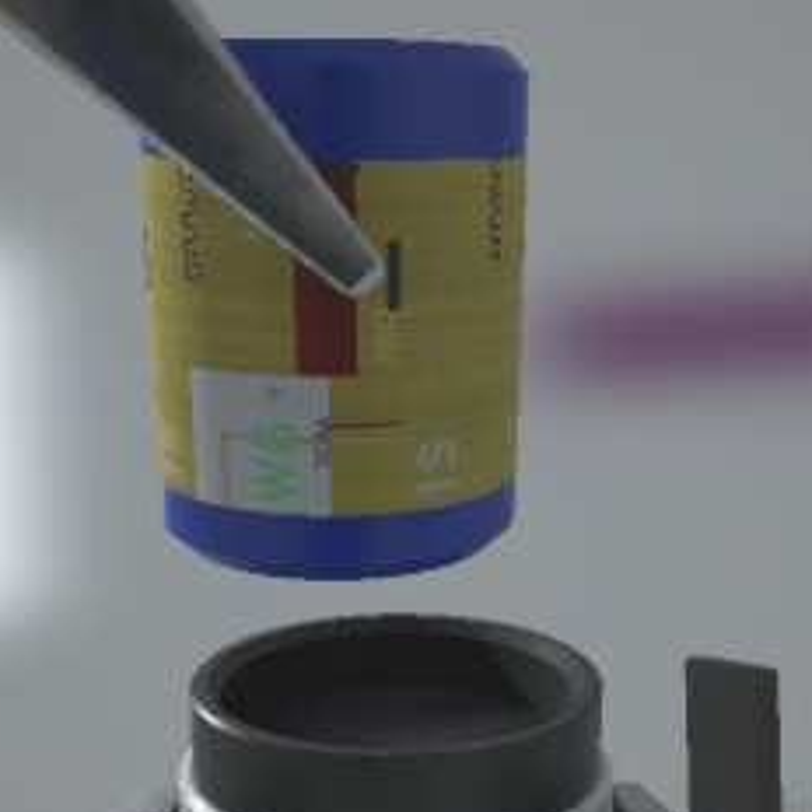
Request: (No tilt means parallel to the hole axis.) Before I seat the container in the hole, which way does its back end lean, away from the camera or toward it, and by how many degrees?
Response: Toward the camera, by 4.6 degrees.

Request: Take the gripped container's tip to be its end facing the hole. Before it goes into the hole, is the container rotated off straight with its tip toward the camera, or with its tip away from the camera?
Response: It's rotated with its tip away from the camera.

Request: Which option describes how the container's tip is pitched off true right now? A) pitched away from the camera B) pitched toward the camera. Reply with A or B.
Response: A

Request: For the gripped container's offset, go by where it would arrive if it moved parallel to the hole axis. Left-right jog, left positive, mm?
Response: -5.8 mm
